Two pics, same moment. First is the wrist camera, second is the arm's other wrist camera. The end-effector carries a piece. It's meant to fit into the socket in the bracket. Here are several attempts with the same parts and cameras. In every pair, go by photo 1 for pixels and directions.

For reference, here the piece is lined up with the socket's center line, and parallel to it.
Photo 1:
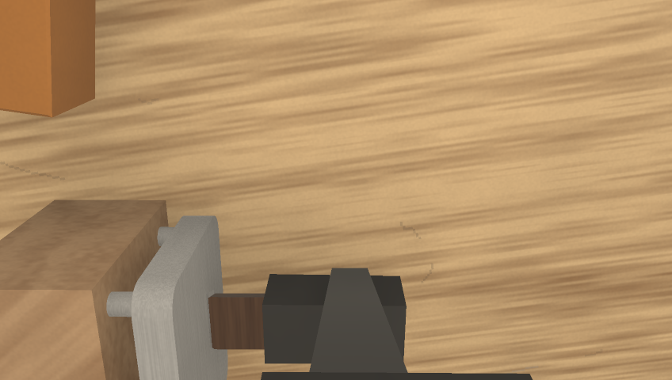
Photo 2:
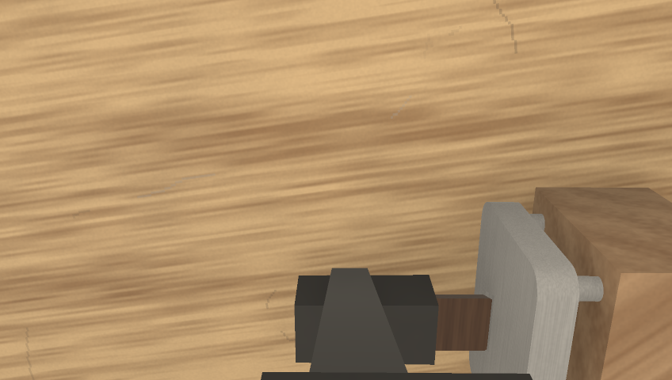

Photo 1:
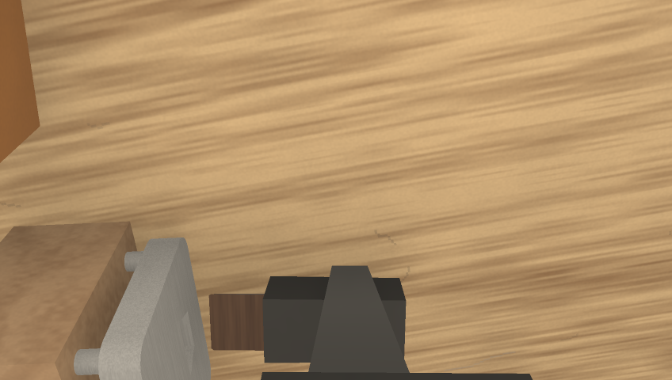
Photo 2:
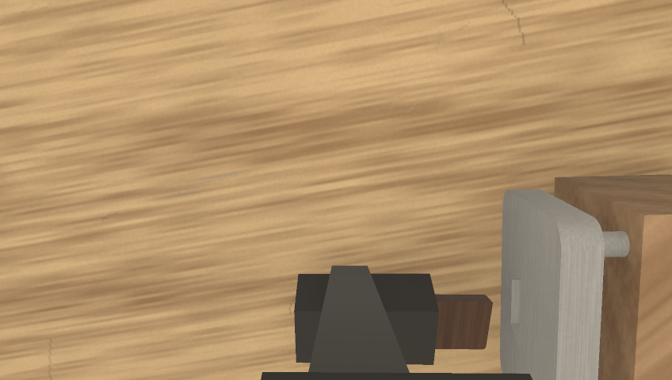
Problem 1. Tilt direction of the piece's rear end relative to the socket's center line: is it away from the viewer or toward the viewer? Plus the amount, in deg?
0°
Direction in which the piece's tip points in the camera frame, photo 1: [-1.00, 0.00, 0.00]

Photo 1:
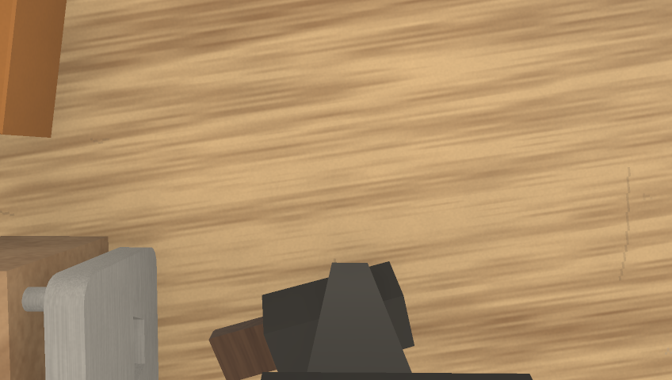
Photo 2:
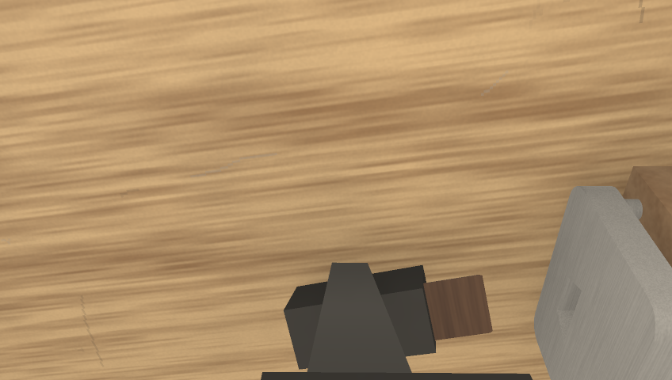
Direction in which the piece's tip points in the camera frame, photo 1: [-0.96, 0.26, -0.02]

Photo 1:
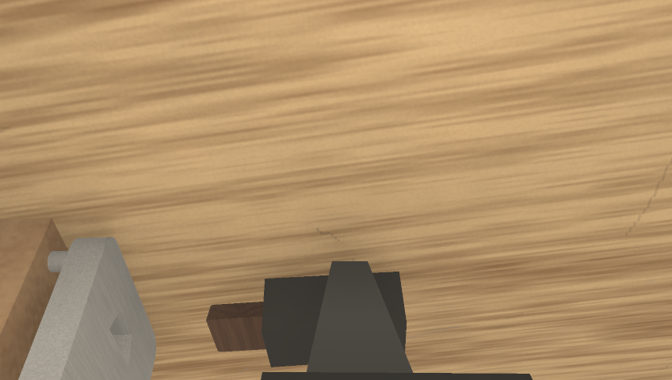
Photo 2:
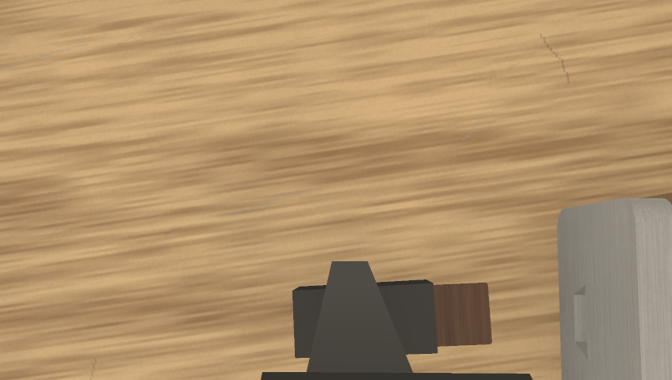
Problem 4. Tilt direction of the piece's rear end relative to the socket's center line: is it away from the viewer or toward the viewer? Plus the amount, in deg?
3° toward
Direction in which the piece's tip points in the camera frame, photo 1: [-1.00, 0.07, 0.01]

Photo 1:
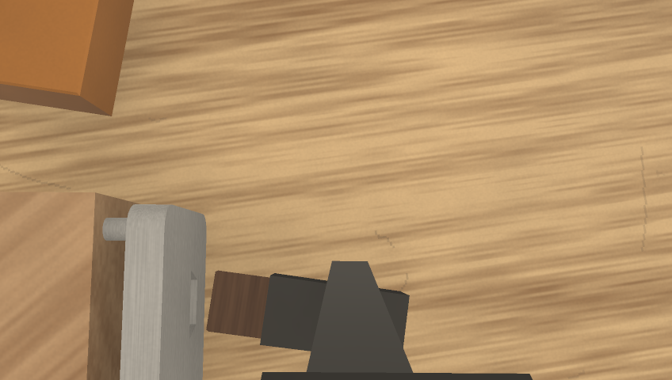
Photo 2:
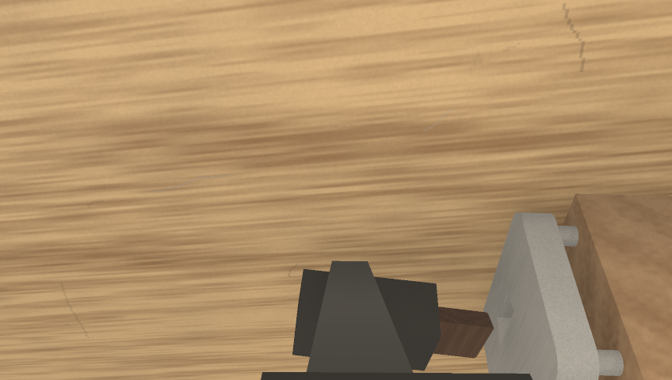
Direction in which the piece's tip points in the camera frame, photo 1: [-0.99, -0.14, -0.02]

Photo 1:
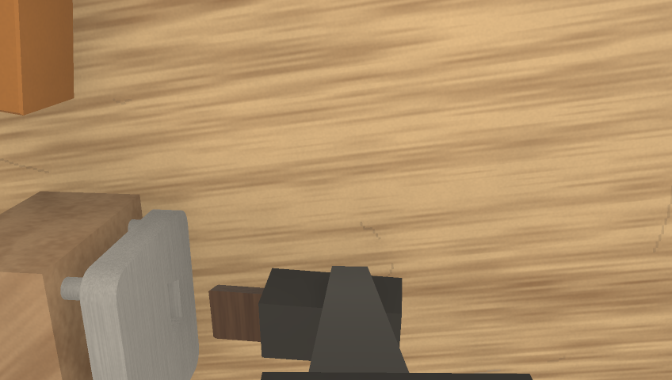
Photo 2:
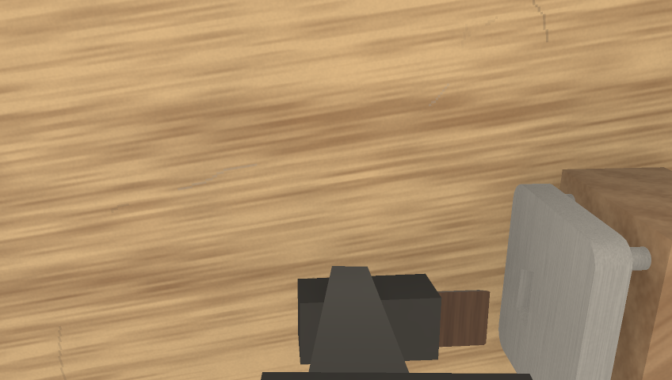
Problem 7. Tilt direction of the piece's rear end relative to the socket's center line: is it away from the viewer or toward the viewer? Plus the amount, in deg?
0°
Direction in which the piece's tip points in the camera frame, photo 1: [-0.99, -0.05, 0.10]
